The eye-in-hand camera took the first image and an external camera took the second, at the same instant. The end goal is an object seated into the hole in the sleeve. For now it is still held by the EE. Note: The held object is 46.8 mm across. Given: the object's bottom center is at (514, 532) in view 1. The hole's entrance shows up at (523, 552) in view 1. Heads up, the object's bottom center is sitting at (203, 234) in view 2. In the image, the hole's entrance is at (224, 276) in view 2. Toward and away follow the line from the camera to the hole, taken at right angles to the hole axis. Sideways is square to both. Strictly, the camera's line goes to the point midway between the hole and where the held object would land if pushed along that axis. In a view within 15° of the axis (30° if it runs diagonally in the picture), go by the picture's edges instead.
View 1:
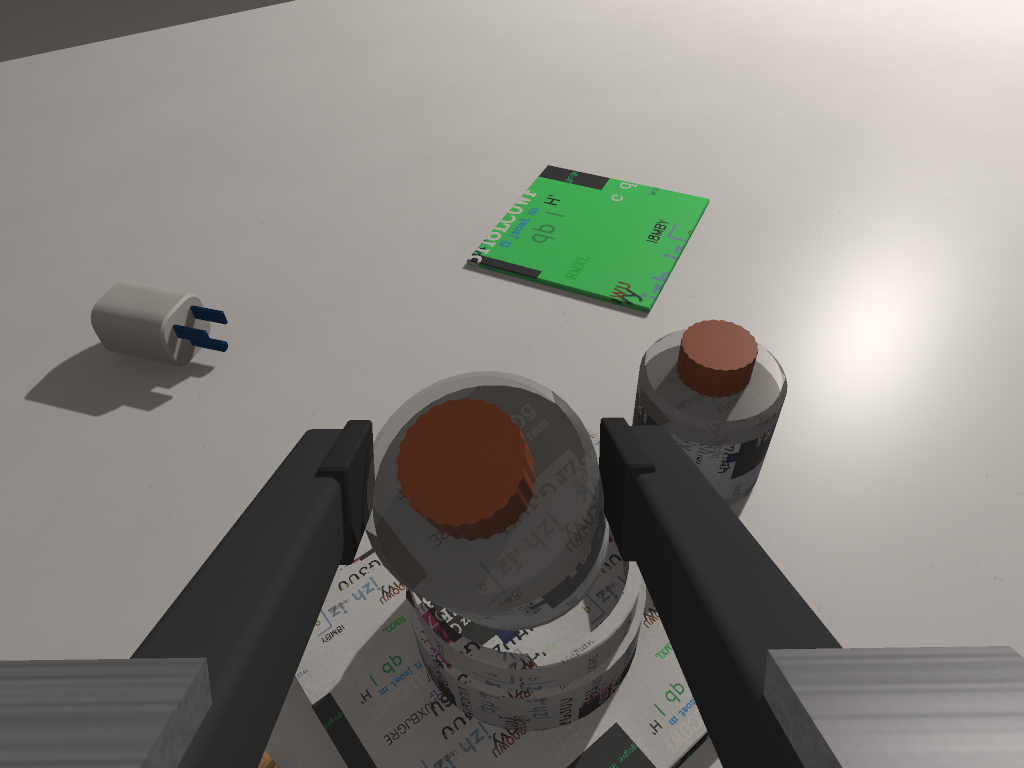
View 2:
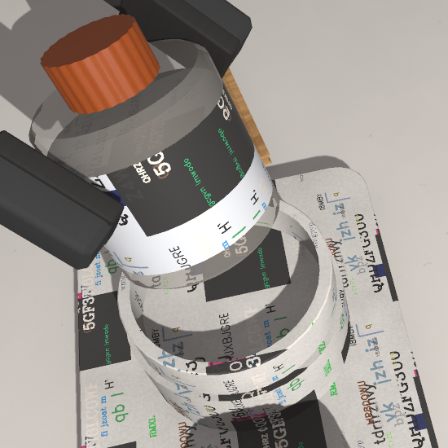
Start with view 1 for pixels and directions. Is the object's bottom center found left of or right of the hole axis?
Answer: left
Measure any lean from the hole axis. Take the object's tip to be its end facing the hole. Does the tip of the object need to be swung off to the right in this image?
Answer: No.
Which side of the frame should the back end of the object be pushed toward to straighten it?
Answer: Right
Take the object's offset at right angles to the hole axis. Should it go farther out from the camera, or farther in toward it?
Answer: Farther out from the camera, 3.8 mm.
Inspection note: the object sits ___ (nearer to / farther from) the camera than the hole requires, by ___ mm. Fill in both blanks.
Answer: Nearer to, 3.8 mm
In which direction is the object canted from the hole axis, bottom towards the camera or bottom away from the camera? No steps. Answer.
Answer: away
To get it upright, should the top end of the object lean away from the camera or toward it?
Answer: away
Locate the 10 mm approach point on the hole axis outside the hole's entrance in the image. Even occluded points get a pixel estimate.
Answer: (523, 531)
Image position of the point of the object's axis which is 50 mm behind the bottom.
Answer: (471, 474)
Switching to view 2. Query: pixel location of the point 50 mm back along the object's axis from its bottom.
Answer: (107, 74)
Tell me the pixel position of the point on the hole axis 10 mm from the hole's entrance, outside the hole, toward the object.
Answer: (216, 257)
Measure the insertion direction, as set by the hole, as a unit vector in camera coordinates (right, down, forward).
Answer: [0.05, 0.52, 0.85]
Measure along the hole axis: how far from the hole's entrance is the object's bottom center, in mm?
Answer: 16.0 mm
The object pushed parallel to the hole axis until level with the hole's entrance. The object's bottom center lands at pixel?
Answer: (217, 266)
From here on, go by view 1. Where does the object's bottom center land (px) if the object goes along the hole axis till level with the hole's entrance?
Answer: (515, 565)
